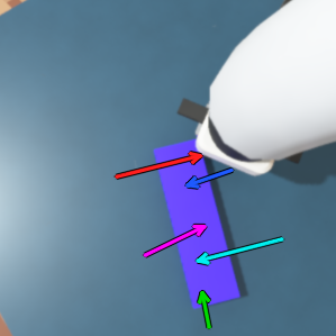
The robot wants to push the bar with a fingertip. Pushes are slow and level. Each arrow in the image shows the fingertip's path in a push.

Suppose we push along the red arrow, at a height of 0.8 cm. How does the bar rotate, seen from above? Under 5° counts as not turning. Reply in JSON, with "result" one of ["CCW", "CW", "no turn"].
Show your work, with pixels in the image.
The push goes from (116, 176) to (200, 155).
In the image, it goes mostly right.
The center of mass is at (195, 221).
The push's line passes above the center of mass.
Pushing right, above the center of mass, turns it clockwise.
Answer: {"result": "CW"}
